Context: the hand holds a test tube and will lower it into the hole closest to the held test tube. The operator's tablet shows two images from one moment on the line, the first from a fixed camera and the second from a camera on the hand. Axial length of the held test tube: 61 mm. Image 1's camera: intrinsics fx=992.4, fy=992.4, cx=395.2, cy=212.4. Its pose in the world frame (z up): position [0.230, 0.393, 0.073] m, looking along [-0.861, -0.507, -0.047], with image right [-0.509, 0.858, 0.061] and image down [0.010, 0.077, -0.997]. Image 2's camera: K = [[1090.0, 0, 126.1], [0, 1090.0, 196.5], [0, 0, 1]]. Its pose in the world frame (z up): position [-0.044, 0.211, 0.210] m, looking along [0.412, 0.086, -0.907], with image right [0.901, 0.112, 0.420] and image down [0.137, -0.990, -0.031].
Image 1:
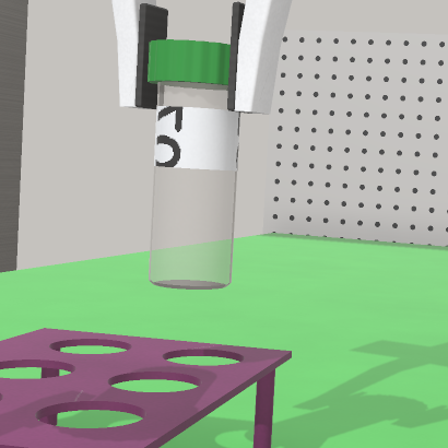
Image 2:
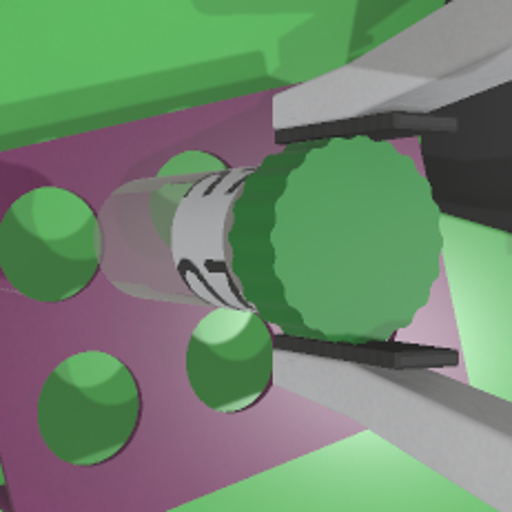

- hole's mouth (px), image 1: x=203, y=356
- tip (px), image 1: x=190, y=284
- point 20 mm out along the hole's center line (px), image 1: x=207, y=282
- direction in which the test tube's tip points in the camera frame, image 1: [-0.06, 1.00, 0.05]
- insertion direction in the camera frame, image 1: [-0.06, 1.00, 0.05]
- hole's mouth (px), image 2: x=52, y=244
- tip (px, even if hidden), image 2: x=146, y=238
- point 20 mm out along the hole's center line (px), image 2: x=94, y=245
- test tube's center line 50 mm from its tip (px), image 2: x=311, y=239
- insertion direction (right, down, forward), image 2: [-0.42, 0.03, 0.91]
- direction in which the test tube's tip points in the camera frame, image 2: [-0.42, 0.03, 0.91]
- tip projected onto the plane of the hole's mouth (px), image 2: x=99, y=237
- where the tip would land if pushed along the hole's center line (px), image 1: x=185, y=363
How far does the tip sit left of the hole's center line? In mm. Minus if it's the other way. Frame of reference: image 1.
4.5
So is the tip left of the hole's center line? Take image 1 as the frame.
yes
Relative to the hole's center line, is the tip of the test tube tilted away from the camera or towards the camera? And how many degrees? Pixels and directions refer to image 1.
0.0°
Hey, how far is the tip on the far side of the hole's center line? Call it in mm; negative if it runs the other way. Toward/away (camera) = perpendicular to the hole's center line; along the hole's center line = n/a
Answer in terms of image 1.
-8.6
